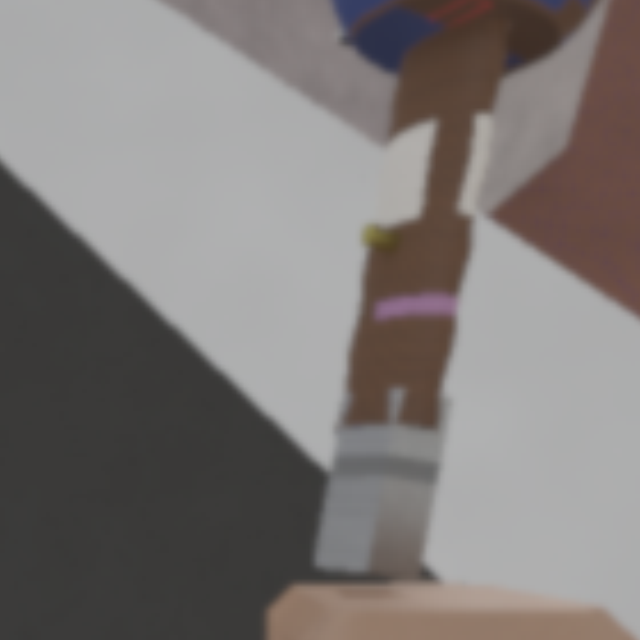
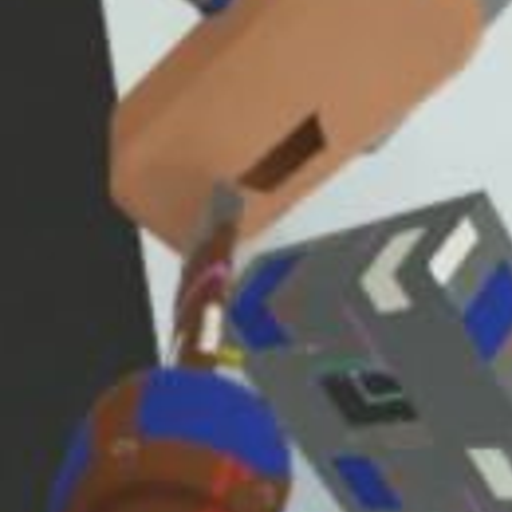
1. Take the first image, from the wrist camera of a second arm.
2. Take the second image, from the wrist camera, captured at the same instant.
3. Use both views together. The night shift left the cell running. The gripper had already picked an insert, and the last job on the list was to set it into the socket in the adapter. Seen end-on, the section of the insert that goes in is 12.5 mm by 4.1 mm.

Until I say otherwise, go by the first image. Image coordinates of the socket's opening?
[368, 592]
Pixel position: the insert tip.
[358, 573]
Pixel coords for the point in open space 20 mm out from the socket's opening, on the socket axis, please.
[372, 338]
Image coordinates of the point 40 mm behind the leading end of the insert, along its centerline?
[441, 112]
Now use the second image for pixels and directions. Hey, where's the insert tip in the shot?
[216, 220]
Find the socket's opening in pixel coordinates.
[284, 161]
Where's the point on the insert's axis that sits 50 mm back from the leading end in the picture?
[171, 471]
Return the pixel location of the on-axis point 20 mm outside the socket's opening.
[302, 256]
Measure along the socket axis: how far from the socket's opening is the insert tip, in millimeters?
1.2 mm
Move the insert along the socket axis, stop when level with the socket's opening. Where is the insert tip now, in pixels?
[215, 214]
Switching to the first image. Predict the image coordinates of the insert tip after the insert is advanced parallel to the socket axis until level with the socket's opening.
[358, 587]
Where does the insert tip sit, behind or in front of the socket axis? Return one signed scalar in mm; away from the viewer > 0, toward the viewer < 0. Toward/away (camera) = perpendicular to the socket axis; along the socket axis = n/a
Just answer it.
+10.7
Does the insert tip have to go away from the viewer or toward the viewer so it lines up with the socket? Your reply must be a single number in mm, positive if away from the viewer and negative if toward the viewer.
-10.7
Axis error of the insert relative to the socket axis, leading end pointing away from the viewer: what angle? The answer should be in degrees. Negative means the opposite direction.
-4
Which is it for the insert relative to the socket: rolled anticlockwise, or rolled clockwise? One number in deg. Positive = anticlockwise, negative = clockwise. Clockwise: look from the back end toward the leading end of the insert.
+26
